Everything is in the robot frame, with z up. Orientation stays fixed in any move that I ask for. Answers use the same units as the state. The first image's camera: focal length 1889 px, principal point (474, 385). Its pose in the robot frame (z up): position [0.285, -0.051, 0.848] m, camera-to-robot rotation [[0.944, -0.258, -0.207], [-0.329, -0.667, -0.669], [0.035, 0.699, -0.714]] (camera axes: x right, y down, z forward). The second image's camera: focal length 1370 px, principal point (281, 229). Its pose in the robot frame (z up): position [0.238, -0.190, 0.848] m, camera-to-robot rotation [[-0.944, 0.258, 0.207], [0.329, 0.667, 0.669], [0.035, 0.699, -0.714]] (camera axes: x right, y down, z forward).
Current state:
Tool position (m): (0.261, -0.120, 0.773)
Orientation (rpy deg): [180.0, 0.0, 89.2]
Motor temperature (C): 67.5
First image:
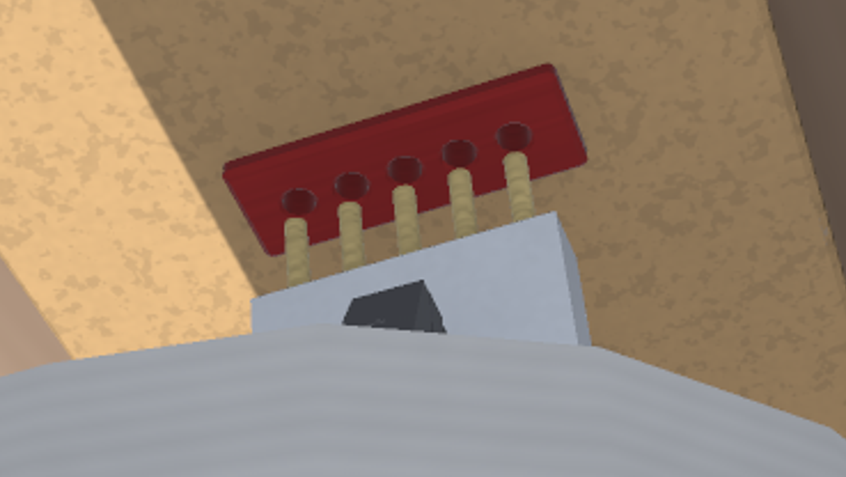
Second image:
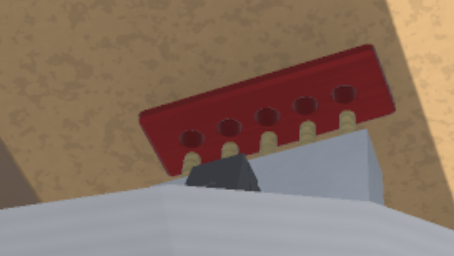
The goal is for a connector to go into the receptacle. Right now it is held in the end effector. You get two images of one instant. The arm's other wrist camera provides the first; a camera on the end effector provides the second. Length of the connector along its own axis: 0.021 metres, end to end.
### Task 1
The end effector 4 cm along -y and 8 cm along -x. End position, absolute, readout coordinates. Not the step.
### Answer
(0.181, -0.160, 0.773)
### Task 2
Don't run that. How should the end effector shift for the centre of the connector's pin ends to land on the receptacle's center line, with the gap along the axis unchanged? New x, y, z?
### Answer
(0.261, -0.120, 0.773)
